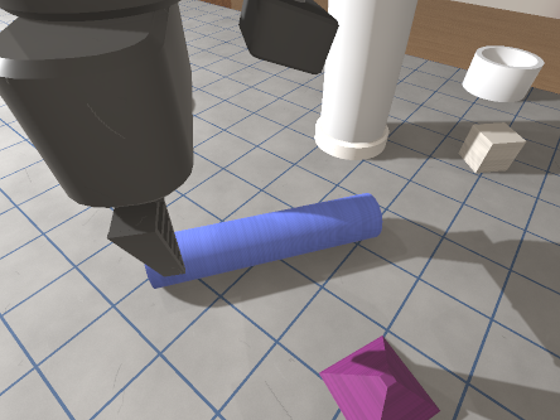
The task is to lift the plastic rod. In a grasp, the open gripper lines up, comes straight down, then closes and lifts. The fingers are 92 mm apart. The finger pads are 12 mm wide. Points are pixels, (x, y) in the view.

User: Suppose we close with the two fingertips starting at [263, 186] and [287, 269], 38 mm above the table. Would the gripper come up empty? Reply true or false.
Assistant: true
